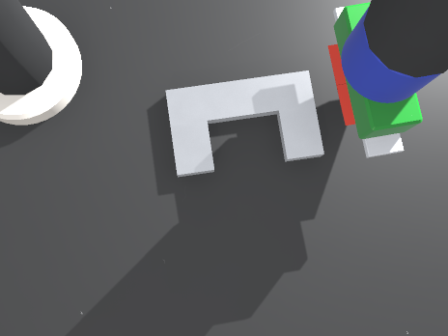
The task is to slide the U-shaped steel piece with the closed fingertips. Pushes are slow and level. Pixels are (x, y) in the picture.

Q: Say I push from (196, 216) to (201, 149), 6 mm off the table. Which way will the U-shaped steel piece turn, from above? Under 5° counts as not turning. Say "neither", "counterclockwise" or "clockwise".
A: clockwise
